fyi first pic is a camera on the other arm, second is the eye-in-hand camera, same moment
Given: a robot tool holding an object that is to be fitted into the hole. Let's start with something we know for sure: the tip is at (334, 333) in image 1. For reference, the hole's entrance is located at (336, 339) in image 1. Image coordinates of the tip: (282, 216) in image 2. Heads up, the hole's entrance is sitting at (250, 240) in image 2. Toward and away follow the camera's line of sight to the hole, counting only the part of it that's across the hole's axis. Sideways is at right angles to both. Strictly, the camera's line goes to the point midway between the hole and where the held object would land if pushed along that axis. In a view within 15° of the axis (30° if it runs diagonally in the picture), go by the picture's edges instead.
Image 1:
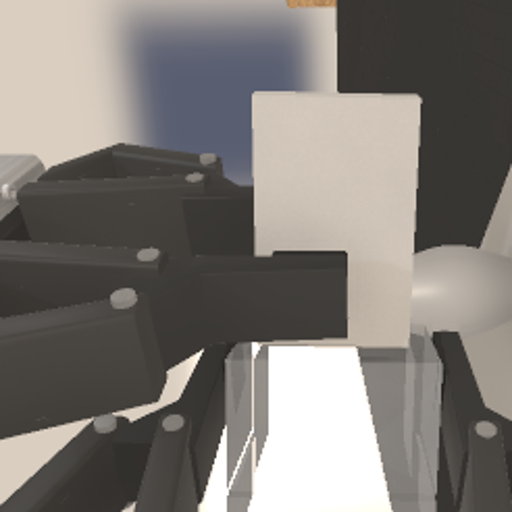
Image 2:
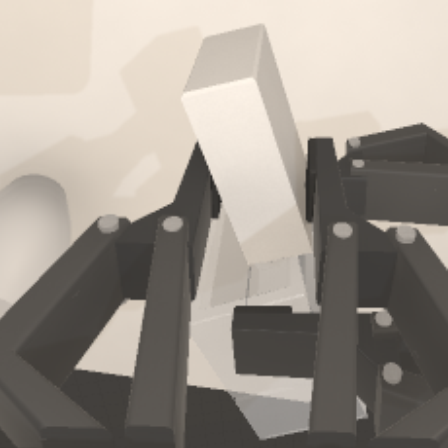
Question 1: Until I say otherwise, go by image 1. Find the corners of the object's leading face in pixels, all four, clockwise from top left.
(272, 319), (399, 322), (404, 348), (261, 345)
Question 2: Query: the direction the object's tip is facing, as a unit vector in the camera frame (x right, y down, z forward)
[-0.02, 0.97, 0.25]
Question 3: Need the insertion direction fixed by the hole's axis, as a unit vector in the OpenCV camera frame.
[-0.02, 0.99, 0.15]
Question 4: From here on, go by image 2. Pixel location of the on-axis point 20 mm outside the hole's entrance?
(226, 195)
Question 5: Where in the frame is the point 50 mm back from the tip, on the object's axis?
(236, 85)
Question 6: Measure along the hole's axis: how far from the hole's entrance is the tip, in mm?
5.8 mm
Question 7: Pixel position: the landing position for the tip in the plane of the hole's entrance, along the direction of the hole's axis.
(288, 229)
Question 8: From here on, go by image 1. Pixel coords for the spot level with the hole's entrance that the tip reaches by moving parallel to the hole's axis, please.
(334, 354)
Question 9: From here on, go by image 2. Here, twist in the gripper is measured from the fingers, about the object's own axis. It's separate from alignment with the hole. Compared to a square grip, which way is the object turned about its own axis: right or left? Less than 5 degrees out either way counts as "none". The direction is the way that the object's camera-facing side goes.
none
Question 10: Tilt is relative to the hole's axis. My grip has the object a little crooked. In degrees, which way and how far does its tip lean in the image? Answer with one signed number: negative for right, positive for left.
5°
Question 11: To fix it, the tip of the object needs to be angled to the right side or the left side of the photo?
It needs to be angled to the right side.
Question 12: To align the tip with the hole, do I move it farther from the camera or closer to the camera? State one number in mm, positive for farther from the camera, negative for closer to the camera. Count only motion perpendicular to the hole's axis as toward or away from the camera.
5.2
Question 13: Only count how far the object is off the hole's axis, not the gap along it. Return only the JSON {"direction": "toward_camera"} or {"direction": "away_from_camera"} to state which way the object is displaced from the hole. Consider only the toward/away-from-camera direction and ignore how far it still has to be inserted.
{"direction": "toward_camera"}
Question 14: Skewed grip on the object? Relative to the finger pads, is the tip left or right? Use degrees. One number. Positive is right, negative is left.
17
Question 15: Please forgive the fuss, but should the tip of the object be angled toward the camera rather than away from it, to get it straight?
Yes
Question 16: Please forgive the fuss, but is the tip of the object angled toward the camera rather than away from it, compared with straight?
No
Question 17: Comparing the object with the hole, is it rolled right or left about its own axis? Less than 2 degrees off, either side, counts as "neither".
neither
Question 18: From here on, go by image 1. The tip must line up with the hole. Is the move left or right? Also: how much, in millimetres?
Right, 0.6 mm
